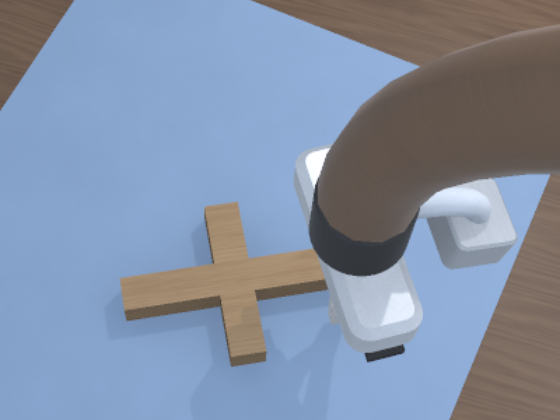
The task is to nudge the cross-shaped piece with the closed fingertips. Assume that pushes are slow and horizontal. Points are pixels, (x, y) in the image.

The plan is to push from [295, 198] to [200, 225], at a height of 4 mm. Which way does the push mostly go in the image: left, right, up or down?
left

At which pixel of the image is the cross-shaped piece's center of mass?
[234, 282]

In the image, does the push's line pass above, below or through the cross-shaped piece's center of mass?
Above it

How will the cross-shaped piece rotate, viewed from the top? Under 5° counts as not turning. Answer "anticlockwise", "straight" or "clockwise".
anticlockwise
